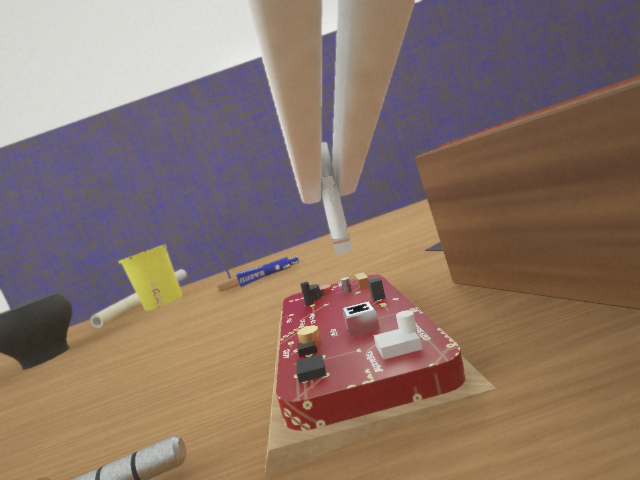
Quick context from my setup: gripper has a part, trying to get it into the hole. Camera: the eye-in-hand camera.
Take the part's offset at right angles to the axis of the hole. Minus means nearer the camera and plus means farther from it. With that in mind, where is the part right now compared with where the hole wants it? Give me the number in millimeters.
+3.6 mm
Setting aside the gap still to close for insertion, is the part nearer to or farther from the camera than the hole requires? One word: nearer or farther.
farther
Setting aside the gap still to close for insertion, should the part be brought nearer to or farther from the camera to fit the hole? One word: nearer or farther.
nearer
